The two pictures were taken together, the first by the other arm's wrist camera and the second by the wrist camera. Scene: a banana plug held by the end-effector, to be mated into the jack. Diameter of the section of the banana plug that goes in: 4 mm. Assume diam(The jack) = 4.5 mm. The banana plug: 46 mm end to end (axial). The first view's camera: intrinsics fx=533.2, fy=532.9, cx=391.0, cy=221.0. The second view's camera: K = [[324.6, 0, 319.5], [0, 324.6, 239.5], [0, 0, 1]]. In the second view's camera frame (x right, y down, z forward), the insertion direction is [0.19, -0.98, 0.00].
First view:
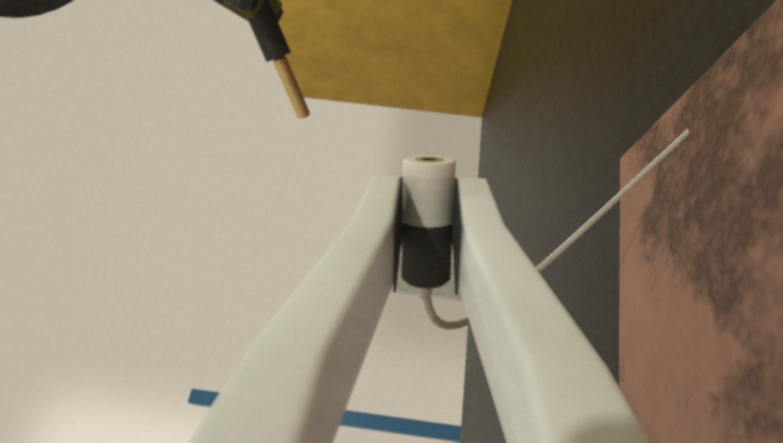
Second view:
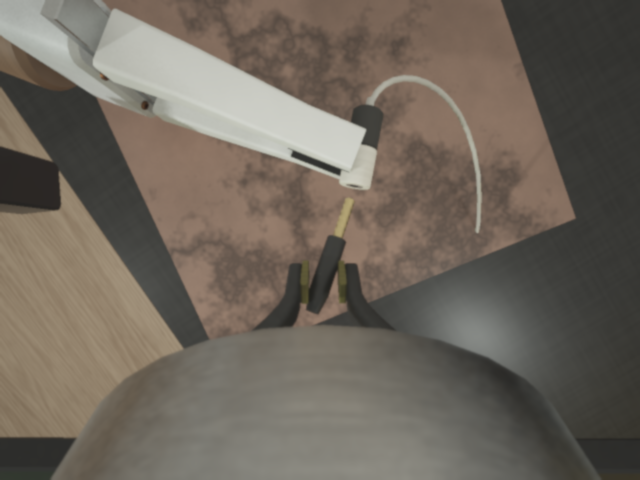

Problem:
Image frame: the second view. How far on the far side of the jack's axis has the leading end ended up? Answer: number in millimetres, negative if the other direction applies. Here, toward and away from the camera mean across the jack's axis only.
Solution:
-37.1
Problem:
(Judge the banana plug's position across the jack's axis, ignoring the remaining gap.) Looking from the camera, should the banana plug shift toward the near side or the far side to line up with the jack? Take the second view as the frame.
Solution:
Far side
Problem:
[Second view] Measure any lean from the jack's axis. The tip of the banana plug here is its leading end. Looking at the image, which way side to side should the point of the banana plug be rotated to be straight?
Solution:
Left
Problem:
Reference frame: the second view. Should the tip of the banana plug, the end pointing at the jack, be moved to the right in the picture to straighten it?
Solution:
No
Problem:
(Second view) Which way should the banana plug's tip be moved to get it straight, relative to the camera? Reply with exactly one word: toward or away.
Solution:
toward
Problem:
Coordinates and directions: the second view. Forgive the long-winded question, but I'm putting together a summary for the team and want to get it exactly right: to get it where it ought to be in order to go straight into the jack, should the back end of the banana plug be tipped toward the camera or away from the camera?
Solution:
Away
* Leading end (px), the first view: (304, 117)
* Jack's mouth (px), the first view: (429, 159)
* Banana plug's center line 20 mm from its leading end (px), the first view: (275, 50)
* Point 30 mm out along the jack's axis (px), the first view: (432, 55)
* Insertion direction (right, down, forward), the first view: [-0.01, 0.96, 0.28]
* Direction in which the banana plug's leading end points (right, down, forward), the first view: [0.34, 0.86, 0.38]
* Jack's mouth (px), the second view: (354, 186)
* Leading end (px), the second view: (350, 199)
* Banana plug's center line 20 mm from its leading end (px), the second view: (335, 244)
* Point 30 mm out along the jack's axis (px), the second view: (343, 243)
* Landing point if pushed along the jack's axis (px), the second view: (356, 169)
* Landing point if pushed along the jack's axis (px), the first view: (306, 158)
